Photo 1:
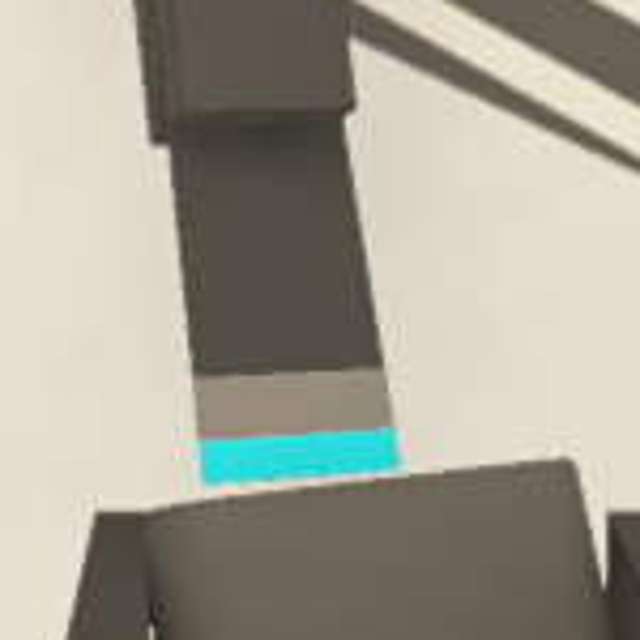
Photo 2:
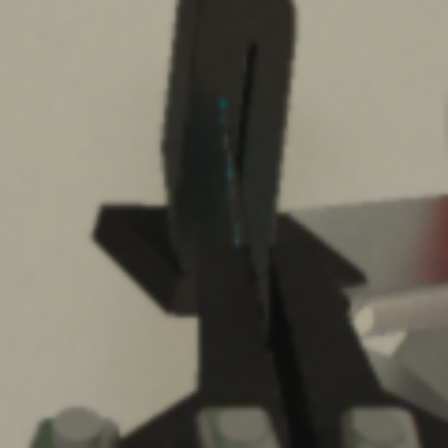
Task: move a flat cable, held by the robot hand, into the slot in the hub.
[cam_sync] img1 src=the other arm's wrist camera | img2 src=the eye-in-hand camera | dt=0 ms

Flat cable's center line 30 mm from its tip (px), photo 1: [265, 183]
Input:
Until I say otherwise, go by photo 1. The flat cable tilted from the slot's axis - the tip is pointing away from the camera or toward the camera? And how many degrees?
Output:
Toward, 1 degree
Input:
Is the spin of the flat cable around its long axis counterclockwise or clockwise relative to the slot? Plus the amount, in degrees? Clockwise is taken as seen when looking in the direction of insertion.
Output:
Counterclockwise, 12 degrees
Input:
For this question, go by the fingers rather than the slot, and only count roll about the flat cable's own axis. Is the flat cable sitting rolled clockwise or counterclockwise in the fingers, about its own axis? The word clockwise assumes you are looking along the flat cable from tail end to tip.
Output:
Counterclockwise
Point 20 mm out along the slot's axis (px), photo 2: [261, 197]
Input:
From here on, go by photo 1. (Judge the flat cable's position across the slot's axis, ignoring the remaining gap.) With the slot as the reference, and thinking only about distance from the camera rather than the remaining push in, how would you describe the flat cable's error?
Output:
Closer to the camera than the target
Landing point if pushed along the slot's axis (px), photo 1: [307, 491]
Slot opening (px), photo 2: [243, 125]
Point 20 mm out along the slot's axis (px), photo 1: [342, 278]
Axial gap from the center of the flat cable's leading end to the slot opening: 1 mm
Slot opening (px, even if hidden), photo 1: [375, 482]
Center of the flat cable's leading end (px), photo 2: [230, 176]
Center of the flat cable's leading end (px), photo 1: [305, 478]
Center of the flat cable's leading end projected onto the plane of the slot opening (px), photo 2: [229, 172]
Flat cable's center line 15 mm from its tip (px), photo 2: [240, 232]
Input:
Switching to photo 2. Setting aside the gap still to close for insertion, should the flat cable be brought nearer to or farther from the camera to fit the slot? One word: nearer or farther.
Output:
nearer
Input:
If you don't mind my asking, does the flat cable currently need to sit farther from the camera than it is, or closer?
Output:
closer
